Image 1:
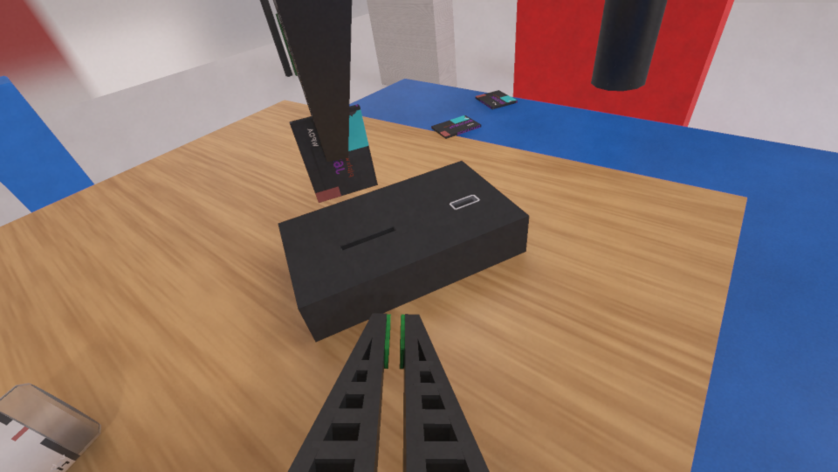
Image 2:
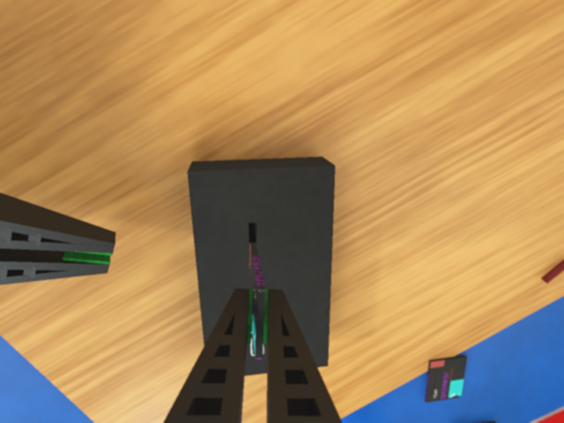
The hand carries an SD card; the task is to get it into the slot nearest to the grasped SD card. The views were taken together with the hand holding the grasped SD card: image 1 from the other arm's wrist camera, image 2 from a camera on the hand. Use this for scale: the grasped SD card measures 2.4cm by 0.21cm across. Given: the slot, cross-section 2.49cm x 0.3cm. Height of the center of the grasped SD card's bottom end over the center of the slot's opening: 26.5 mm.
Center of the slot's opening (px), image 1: (368, 237)
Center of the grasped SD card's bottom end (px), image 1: (348, 192)
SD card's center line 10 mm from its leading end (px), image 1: (341, 170)
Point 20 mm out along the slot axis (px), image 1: (358, 201)
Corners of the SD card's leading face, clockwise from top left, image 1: (317, 200), (376, 182), (378, 185), (318, 203)
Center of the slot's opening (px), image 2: (253, 250)
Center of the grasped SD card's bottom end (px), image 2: (252, 272)
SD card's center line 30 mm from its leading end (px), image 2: (259, 322)
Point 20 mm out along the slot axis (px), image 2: (257, 271)
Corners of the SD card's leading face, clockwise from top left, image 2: (250, 242), (255, 242), (254, 301), (248, 301)
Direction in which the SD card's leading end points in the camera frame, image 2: [-0.15, -0.31, 0.94]
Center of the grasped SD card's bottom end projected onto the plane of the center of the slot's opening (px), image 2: (247, 243)
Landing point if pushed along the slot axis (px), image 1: (363, 243)
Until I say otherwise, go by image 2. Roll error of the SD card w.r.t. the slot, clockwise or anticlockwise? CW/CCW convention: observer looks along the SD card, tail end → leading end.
Clockwise
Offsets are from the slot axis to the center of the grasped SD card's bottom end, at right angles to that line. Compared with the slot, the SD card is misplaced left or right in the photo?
Left
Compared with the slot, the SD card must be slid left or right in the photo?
Right
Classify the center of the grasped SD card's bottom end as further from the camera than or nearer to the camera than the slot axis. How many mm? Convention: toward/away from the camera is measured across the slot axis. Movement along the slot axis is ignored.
Nearer, 3.3 mm
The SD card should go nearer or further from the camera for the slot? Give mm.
Further, 3.3 mm.
